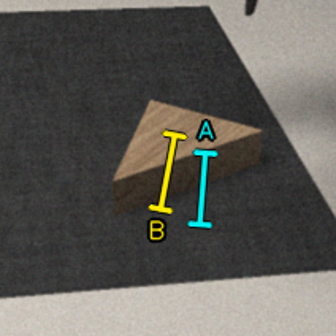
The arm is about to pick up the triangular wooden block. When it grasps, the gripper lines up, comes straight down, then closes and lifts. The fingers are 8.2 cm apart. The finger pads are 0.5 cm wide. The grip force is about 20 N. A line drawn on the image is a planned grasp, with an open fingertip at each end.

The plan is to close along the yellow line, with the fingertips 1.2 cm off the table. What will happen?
A finger hits the triangular wooden block on the way in.
